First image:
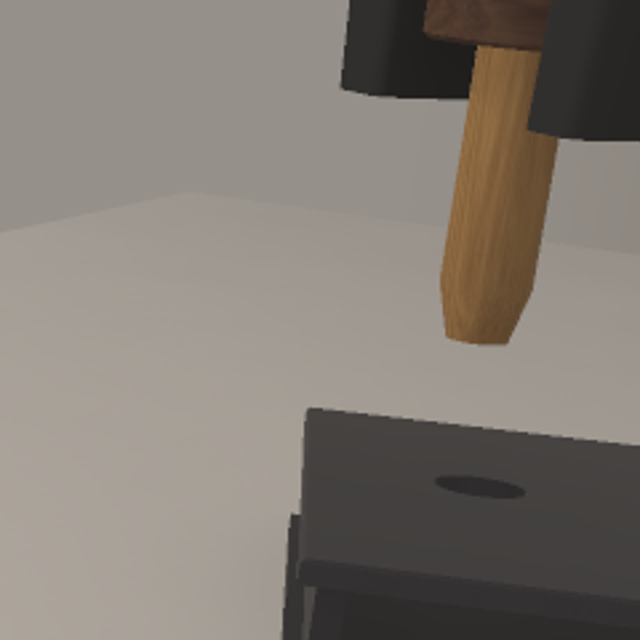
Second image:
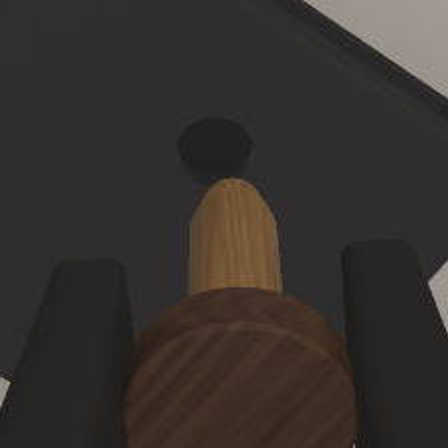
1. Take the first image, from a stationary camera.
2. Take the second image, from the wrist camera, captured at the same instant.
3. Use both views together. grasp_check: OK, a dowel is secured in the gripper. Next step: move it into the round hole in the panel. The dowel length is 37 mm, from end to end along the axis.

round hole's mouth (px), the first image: (480, 486)
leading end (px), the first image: (476, 339)
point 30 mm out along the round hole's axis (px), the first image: (526, 215)
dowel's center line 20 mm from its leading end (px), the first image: (507, 154)
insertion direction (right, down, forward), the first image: [-0.08, 0.94, 0.33]
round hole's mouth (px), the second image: (214, 152)
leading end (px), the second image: (232, 202)
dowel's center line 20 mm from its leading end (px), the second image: (235, 307)
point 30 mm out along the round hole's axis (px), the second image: (216, 289)
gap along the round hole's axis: 1.61 cm
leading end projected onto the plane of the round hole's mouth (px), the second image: (229, 136)
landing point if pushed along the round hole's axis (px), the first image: (452, 483)

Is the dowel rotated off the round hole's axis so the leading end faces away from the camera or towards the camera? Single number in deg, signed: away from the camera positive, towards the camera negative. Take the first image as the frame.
0

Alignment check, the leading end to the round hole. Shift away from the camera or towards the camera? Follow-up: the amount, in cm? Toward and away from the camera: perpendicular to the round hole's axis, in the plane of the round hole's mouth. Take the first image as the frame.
0.01 cm towards

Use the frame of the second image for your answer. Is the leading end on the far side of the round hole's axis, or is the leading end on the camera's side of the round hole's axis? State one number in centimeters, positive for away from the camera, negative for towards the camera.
-0.22

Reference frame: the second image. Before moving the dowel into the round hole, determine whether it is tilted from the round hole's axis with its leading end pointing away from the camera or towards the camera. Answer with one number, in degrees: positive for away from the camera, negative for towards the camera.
0

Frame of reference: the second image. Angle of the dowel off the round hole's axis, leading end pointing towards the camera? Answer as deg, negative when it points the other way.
0

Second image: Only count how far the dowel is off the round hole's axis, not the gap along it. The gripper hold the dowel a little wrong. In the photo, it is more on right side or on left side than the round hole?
Right side

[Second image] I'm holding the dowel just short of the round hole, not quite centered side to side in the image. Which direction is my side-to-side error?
Rightward.
